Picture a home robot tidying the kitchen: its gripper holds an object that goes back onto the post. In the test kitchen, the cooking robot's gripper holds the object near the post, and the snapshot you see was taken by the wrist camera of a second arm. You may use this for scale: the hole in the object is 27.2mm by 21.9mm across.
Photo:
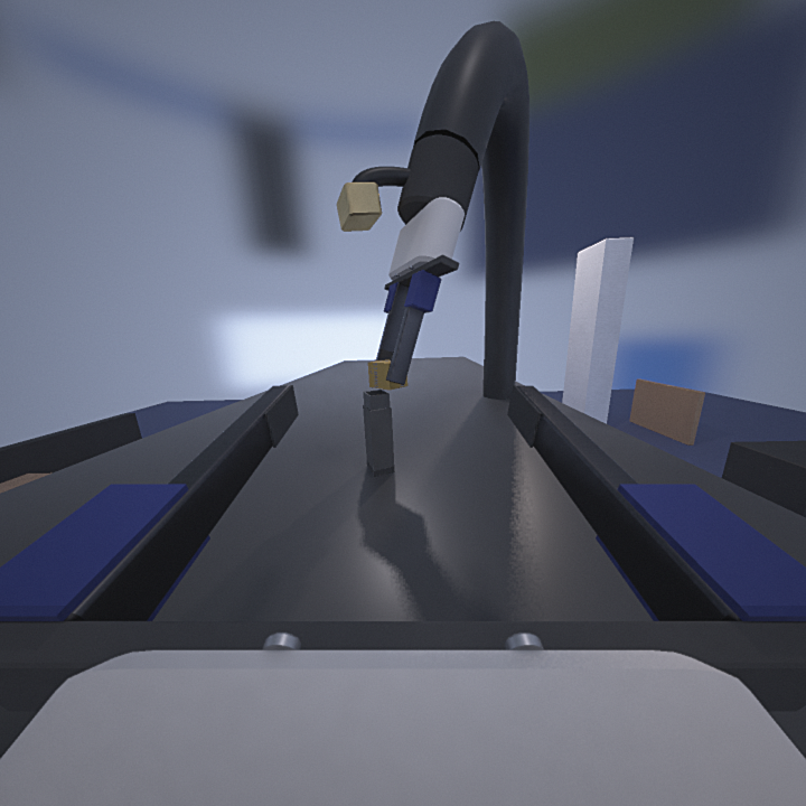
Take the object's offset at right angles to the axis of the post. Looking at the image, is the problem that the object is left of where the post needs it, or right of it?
It's right of it.
